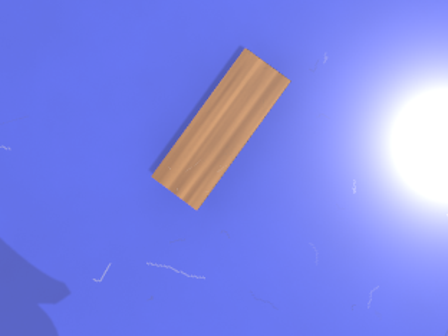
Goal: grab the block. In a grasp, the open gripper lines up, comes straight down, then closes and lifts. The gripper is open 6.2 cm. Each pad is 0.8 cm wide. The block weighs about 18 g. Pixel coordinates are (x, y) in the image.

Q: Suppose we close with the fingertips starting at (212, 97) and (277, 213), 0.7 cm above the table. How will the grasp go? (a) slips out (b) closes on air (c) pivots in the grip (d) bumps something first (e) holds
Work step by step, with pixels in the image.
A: Way in: a finger hits the block at (216, 94).
Answer: d
